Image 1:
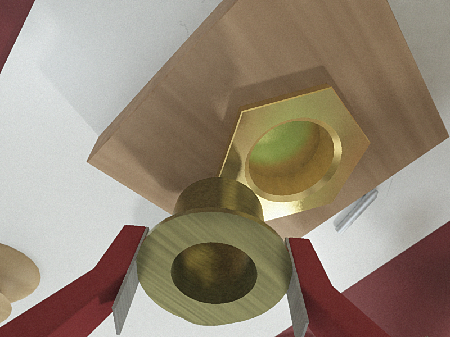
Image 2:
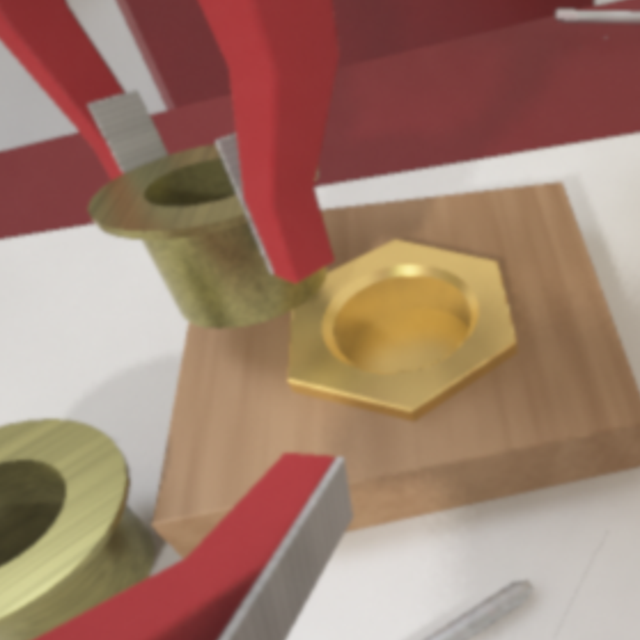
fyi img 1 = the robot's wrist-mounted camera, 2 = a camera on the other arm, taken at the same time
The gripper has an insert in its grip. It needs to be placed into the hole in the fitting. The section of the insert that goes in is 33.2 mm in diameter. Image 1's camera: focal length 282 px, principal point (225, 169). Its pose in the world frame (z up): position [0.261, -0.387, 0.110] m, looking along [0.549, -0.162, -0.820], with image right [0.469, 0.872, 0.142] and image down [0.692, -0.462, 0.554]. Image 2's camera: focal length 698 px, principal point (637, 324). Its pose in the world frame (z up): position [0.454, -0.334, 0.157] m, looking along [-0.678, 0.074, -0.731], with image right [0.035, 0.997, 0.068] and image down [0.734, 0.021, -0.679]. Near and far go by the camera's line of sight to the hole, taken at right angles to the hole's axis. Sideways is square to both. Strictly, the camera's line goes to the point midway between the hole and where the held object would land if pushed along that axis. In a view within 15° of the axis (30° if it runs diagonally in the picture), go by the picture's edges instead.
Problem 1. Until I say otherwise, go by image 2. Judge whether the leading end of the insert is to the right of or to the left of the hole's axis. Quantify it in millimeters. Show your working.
Leading end at (255, 287), hole at (402, 315)
Gap along the axis ≈ 8.0 mm
Pushed straight in, it lands at (265, 309)
Its miss has a component of 126.5 px left
Scale that way ≈ 4.28 px/mm
Offset = 126.5 / 4.28 = 29.6 mm
=> 29.6 mm left
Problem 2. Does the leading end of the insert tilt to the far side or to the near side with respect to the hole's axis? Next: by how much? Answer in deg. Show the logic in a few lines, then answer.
If it were straight, the insert would be seen about 50° from end-on
It's seen about 62° from end-on
Its tail end leans 62 - 50 = 12° to the far side, so its leading end points to the near side
=> 12° to the near side
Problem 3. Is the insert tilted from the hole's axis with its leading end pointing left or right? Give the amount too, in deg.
0°
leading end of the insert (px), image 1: (218, 215)
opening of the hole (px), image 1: (293, 164)
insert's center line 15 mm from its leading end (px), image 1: (216, 243)
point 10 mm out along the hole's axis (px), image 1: (303, 179)
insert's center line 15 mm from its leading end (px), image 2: (231, 233)
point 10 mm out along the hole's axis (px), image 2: (394, 286)
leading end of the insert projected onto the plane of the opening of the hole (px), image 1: (216, 201)
